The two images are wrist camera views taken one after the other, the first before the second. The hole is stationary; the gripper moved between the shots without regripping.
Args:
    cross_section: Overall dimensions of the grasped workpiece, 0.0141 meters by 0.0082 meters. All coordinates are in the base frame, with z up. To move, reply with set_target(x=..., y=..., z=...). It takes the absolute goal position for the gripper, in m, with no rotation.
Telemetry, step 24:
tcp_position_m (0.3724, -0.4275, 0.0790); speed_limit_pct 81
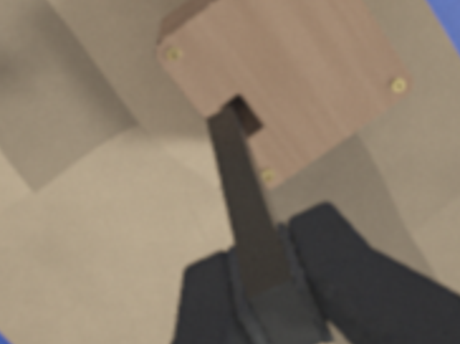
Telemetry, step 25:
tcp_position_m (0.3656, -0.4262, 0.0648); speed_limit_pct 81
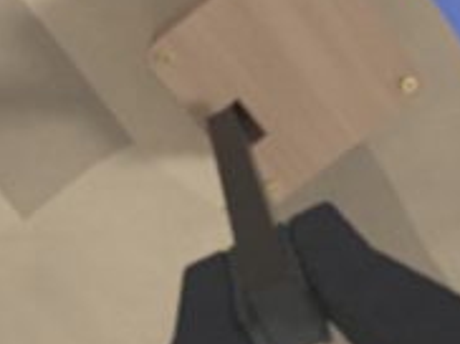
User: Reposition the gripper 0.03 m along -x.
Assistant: set_target(x=0.3356, y=-0.4262, z=0.0648)
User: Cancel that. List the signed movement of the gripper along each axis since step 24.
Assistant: (-0.0068, 0.0013, -0.0142)
